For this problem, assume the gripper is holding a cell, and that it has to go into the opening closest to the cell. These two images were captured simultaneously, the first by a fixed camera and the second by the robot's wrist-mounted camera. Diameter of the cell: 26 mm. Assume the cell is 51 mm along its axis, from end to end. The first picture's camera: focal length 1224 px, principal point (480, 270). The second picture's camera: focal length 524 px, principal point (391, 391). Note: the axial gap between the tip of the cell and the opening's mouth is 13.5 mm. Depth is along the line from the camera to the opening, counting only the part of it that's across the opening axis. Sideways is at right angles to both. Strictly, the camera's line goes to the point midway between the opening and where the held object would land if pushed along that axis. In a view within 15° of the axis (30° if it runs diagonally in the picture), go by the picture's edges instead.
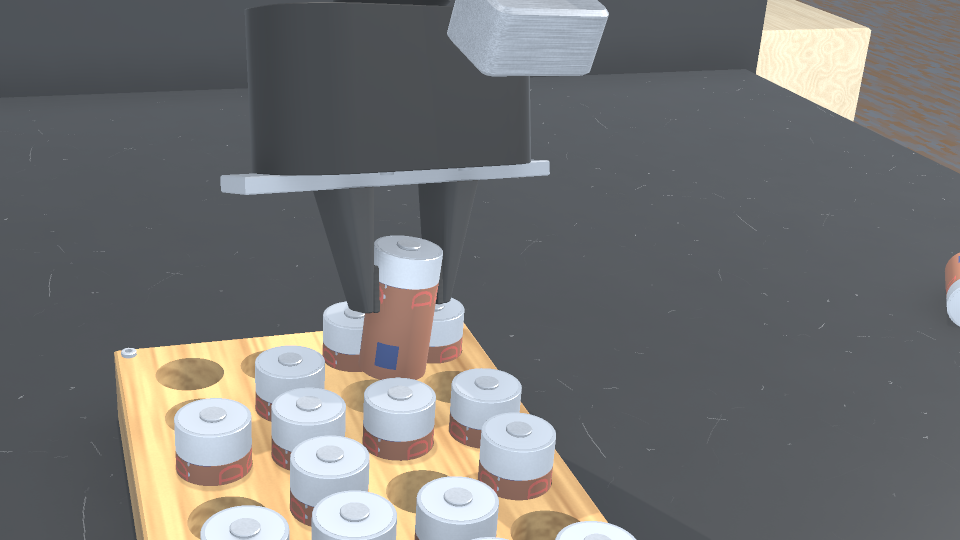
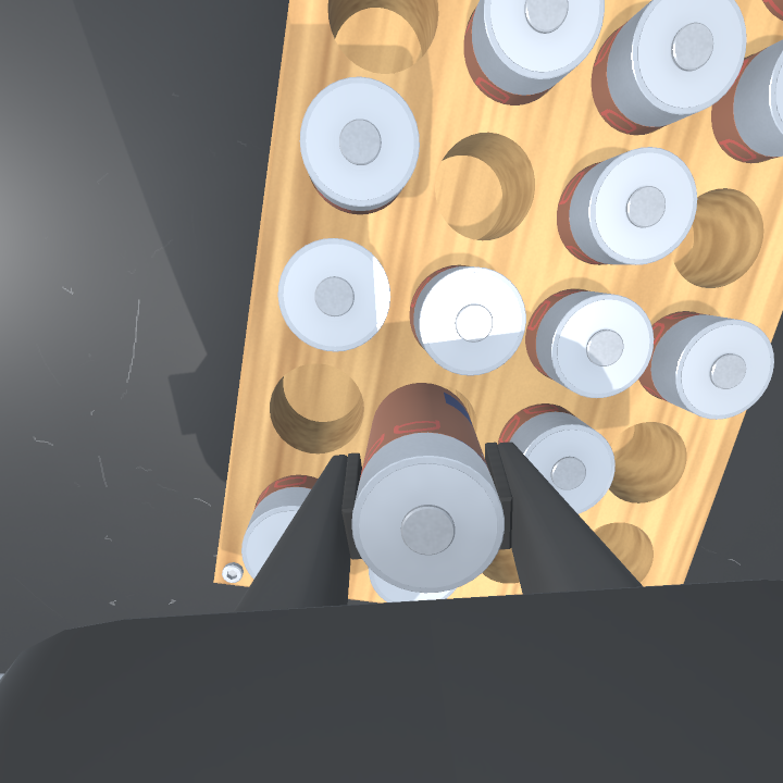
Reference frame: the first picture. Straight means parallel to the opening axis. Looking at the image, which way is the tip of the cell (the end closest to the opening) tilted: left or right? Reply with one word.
left

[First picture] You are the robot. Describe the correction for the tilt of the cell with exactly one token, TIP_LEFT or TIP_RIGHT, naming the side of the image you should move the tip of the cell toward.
TIP_RIGHT

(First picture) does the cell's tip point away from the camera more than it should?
no

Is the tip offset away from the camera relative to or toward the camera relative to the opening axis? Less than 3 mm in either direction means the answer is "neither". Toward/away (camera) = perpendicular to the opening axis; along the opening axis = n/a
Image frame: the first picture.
neither

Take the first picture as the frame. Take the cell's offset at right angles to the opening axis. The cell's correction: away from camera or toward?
Away from the camera.
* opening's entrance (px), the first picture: (374, 396)
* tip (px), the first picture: (391, 368)
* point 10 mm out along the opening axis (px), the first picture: (375, 373)
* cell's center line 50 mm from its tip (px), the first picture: (408, 246)
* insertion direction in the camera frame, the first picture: [-0.06, 0.91, 0.41]
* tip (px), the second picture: (421, 430)
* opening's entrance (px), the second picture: (432, 428)
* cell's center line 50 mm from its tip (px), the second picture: (427, 528)
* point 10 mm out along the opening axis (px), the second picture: (437, 440)
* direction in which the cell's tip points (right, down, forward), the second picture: [0.03, -0.26, 0.97]
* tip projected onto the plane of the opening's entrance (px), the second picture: (415, 415)
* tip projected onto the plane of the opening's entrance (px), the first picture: (390, 398)
